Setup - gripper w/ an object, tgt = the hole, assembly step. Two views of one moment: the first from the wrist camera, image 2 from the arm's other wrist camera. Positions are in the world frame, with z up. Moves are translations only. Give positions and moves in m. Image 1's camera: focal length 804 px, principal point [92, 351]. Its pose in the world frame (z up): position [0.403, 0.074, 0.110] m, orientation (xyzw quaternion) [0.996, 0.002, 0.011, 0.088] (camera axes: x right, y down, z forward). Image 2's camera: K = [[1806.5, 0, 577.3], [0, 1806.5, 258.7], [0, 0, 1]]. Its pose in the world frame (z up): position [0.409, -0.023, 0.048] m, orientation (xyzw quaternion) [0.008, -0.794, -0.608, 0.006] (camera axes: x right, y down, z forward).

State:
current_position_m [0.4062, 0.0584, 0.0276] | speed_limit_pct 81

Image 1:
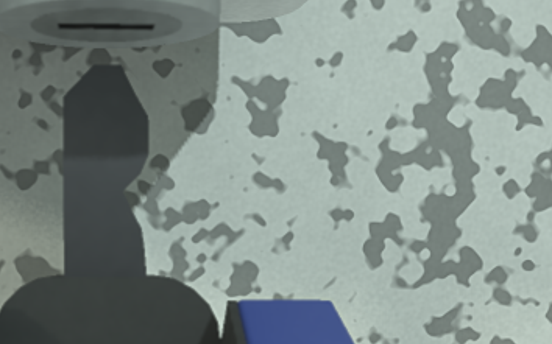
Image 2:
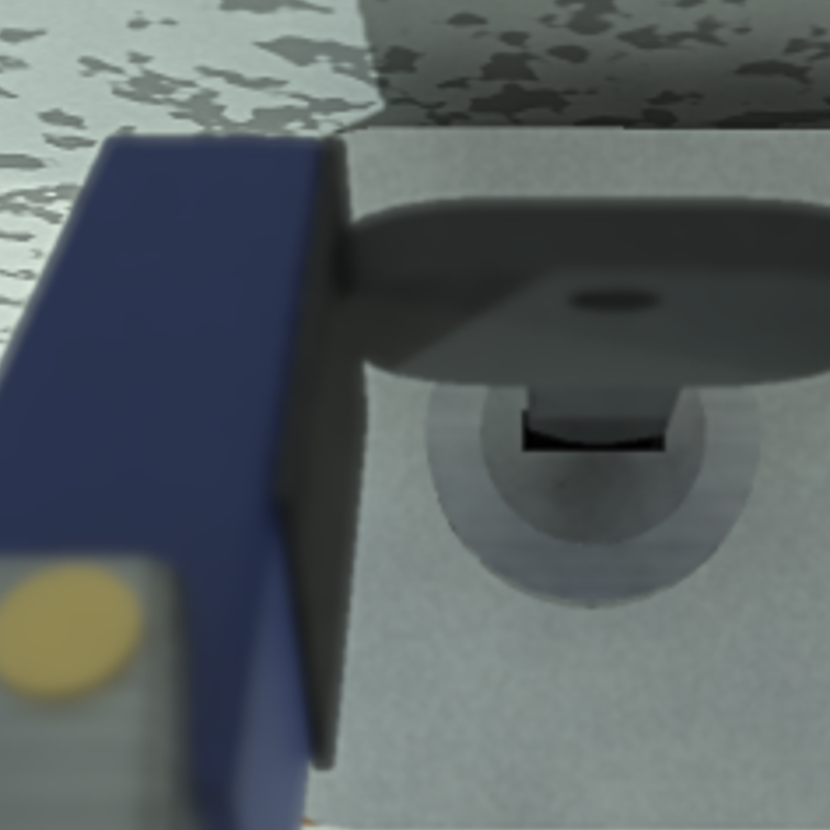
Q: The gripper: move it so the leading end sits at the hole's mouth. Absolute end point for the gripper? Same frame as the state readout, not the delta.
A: [0.4061, 0.0621, 0.0273]
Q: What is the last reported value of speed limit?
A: 81%
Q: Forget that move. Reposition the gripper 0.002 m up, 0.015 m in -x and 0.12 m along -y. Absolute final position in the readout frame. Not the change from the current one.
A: [0.3912, -0.0616, 0.0296]
